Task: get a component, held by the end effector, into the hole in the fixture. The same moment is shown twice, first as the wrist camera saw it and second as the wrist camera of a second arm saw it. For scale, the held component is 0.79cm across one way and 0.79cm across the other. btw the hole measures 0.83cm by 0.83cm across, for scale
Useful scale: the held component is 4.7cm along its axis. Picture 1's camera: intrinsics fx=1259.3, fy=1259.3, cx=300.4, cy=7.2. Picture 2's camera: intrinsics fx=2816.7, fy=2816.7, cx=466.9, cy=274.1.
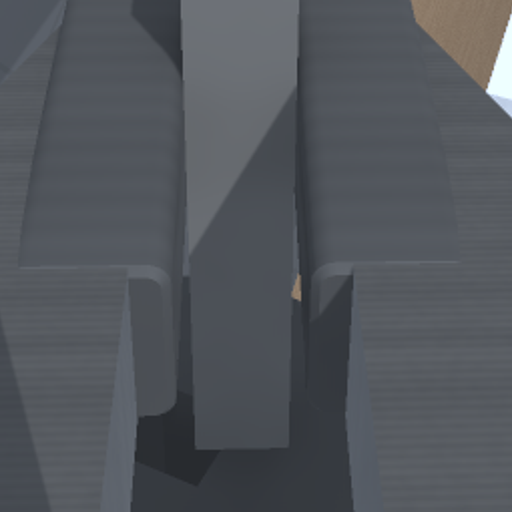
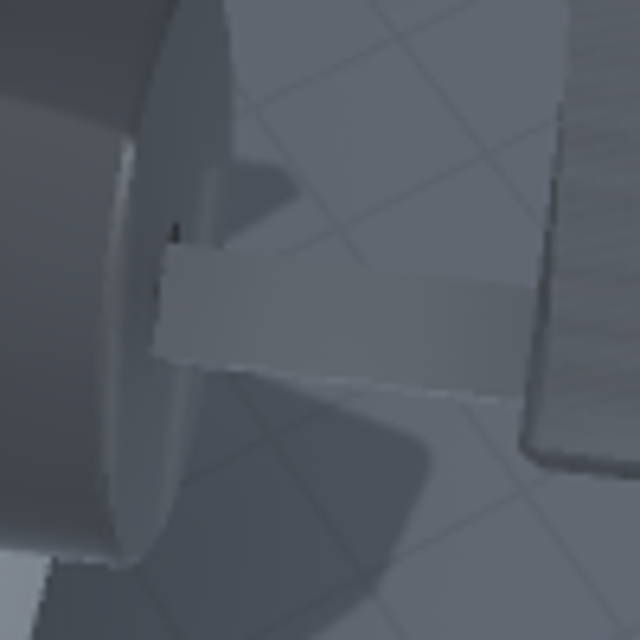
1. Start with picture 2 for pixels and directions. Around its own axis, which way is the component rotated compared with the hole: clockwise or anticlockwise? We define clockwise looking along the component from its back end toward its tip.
Anticlockwise
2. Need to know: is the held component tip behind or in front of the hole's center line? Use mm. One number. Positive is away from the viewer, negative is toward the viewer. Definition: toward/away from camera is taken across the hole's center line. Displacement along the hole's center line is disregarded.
-6
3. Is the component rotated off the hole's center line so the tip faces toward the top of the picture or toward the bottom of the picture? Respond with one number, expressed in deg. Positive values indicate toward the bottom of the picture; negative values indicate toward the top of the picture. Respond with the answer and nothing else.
0
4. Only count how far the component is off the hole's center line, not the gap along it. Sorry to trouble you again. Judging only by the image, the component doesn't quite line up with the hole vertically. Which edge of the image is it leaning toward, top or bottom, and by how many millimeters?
Bottom, 1 mm
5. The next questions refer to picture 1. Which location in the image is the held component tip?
(241, 412)
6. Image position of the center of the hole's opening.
(178, 433)
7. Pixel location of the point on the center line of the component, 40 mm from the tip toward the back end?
(240, 22)
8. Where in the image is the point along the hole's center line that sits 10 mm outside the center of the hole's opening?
(174, 350)
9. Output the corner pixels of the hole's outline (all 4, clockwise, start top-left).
(160, 383), (242, 415), (197, 486), (111, 451)
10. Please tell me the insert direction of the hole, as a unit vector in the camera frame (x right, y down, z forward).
[-0.02, 0.86, 0.52]
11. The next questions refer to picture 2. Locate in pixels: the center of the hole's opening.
(169, 291)
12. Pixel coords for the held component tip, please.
(168, 303)
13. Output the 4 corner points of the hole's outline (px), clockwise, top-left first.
(176, 212), (185, 274), (163, 369), (152, 308)
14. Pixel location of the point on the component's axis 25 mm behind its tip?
(519, 346)
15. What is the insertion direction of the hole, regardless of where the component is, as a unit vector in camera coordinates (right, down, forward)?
[-0.99, -0.12, 0.08]
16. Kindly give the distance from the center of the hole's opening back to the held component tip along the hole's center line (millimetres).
1 mm
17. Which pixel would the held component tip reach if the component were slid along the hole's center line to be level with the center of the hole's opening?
(153, 301)
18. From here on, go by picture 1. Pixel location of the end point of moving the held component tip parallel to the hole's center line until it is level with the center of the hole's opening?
(241, 420)
